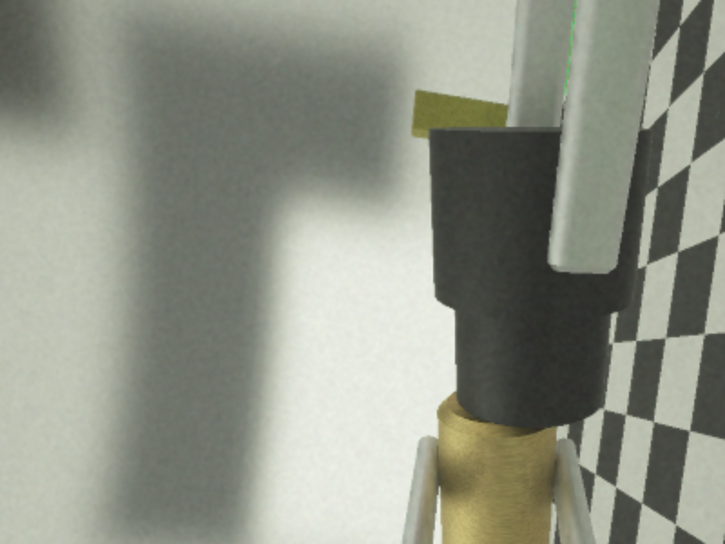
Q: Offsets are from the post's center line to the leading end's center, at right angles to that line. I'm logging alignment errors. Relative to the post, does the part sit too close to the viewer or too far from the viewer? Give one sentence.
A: It sits too far from the viewer.

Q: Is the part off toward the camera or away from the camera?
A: away from the camera

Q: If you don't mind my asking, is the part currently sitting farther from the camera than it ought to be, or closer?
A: farther

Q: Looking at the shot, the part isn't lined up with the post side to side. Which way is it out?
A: Right
